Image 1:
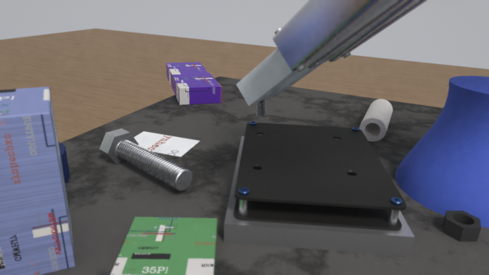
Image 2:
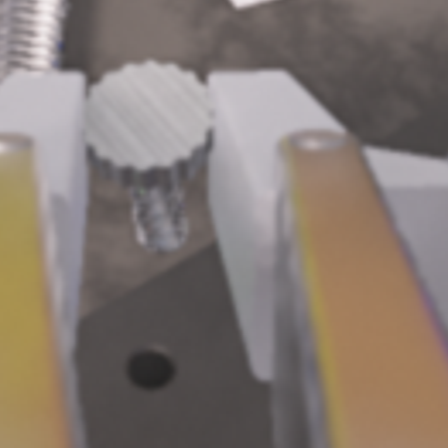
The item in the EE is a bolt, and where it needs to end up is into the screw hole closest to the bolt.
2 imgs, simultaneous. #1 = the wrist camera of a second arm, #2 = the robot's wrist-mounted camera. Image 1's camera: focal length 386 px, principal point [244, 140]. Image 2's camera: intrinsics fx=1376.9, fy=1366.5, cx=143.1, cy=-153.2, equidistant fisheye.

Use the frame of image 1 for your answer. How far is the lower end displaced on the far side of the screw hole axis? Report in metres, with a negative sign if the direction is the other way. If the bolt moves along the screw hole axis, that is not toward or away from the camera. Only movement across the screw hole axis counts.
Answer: 0.0007
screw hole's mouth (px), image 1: [257, 167]
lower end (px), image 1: [261, 114]
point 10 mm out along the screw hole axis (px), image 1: [258, 153]
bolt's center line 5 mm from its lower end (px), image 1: [261, 107]
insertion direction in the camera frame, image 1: [-0.04, 0.92, 0.38]
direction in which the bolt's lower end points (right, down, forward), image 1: [0.02, 0.90, 0.44]
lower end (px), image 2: [162, 233]
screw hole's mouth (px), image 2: [151, 367]
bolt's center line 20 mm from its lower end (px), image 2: [149, 135]
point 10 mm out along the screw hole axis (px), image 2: [152, 335]
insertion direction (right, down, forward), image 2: [-0.01, 0.75, 0.67]
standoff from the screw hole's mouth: 0.0366 m
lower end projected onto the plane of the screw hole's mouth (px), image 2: [157, 367]
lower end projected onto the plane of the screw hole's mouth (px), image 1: [258, 166]
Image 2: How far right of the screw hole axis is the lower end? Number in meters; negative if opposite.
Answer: 0.0008
